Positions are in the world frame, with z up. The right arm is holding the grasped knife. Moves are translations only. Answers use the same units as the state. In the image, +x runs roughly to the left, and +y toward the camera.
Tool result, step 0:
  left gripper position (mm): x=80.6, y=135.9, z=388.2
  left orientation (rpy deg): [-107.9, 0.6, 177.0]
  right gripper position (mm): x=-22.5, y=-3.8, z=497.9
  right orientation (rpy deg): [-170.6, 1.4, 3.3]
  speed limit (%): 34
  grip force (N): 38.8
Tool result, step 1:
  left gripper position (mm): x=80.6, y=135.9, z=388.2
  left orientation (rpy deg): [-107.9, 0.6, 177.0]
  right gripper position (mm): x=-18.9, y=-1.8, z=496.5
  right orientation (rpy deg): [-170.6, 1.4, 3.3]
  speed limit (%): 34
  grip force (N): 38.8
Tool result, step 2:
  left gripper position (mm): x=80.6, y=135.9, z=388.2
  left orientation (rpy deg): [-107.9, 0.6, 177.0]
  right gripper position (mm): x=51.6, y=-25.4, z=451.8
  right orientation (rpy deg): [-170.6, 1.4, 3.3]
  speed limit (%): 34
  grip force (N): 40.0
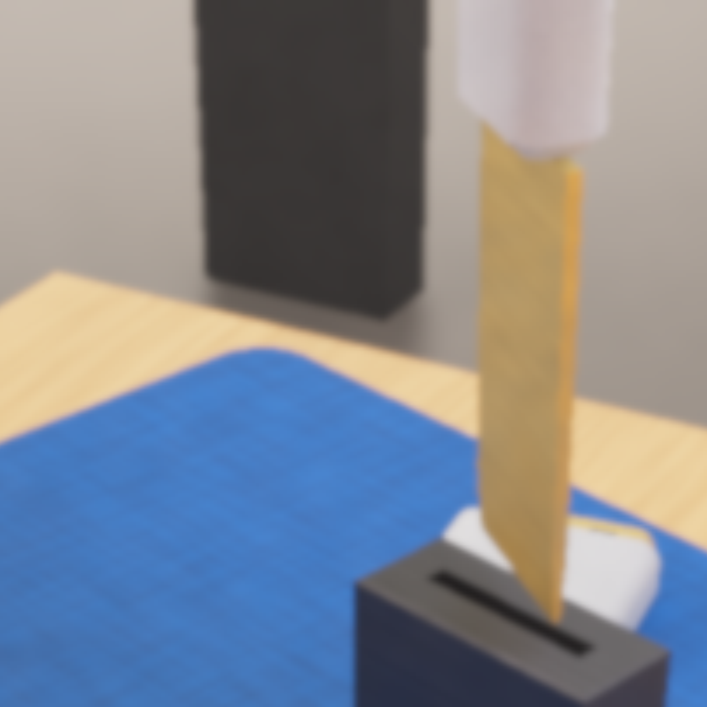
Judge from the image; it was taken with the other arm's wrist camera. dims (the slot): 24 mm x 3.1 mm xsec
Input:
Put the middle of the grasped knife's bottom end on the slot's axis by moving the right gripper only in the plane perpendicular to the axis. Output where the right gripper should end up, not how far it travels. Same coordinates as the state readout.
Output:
x=52.6, y=-24.7, z=451.8

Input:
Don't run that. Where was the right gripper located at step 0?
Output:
x=-22.5, y=-3.8, z=497.9

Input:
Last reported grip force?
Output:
40.0 N
